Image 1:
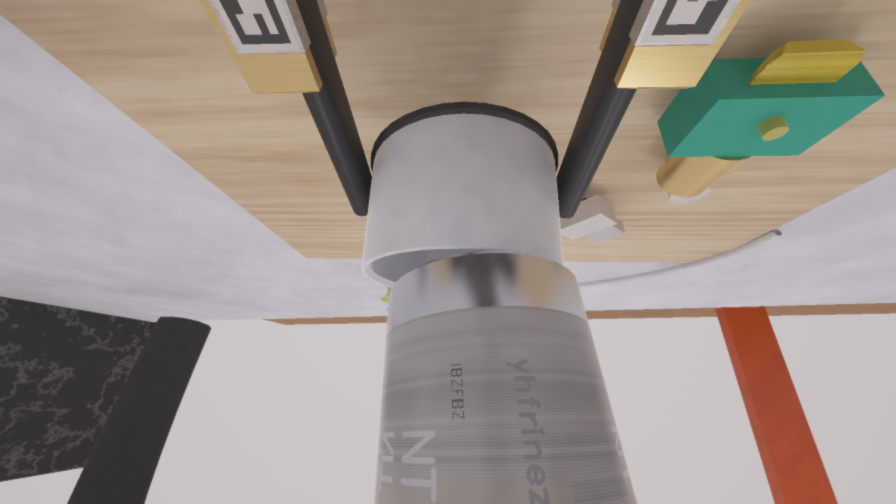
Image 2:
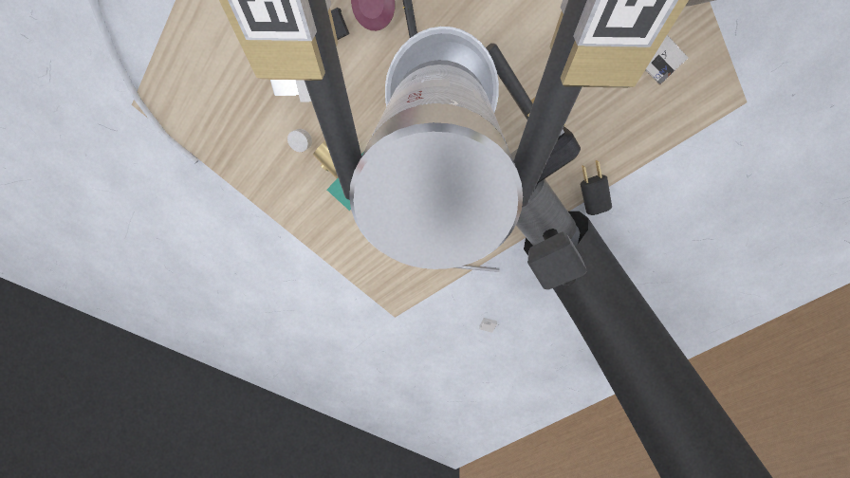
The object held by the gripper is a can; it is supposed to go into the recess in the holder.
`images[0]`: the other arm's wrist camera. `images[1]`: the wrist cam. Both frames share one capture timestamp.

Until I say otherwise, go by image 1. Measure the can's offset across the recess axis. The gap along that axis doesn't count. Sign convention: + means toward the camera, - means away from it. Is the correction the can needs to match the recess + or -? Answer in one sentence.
The correction is -.
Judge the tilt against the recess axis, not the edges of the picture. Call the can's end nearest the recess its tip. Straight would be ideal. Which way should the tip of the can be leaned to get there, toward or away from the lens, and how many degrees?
Toward the lens, 13°
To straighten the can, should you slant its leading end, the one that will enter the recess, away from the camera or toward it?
toward
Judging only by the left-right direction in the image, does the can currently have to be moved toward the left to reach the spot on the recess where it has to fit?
Yes
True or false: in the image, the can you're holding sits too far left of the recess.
False
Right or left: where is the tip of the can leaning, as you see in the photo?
left
